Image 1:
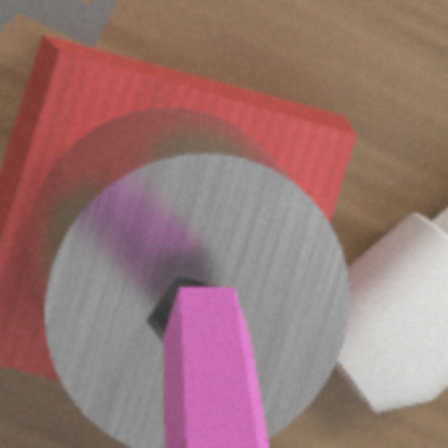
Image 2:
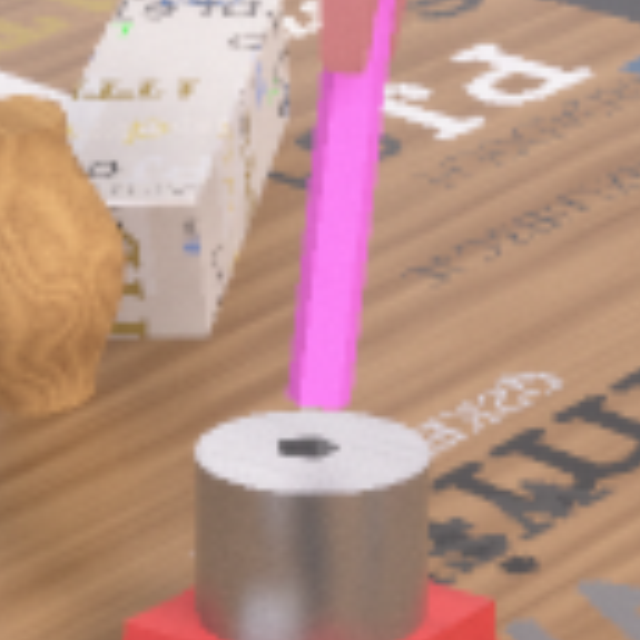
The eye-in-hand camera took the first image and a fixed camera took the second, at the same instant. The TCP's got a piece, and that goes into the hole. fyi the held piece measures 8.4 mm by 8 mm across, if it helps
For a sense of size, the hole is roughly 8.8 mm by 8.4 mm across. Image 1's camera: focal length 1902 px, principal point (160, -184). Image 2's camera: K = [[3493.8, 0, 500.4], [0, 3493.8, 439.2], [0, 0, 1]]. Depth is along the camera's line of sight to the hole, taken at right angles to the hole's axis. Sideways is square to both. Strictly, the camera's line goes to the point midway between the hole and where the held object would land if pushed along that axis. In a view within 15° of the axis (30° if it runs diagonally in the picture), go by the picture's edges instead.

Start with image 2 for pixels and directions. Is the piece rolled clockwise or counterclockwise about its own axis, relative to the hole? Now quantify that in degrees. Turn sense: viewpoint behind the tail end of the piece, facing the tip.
17° counterclockwise
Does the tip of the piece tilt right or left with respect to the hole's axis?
Left
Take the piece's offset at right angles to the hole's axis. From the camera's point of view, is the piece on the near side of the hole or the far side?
The near side.
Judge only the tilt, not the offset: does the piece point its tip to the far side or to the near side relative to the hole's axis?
Near side
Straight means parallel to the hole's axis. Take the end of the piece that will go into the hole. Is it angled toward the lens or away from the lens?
Toward the lens
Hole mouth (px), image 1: (191, 318)
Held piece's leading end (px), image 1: (206, 323)
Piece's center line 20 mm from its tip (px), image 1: (212, 385)
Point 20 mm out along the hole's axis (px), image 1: (229, 386)
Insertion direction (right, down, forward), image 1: [-0.16, -0.05, 0.99]
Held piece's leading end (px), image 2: (318, 401)
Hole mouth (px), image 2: (307, 447)
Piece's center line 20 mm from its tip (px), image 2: (334, 252)
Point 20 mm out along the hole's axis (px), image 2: (308, 304)
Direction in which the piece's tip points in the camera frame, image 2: [-0.12, 0.97, 0.22]
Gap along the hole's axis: 6.8 mm
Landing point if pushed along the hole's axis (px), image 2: (318, 449)
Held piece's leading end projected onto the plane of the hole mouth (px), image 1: (194, 302)
